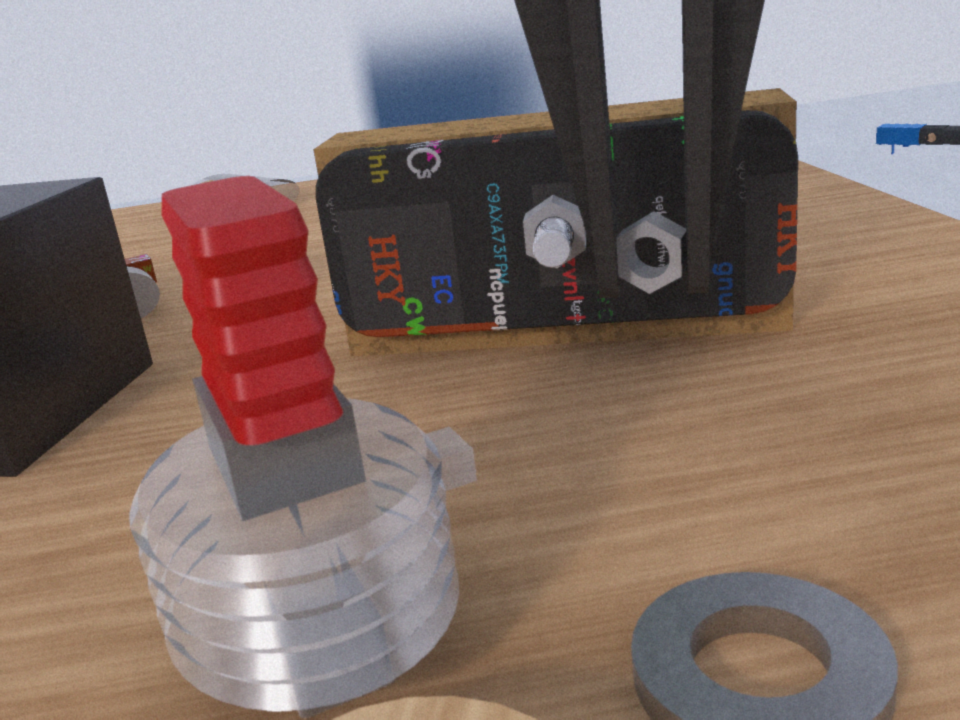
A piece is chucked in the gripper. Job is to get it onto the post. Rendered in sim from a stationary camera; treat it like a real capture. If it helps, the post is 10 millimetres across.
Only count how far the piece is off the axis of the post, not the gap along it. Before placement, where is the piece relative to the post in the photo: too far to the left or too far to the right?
It's too far to the right.
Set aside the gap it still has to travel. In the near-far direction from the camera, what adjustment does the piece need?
Move it farther from the camera.
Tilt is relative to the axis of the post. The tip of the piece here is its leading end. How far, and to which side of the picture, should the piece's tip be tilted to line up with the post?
15° to the left
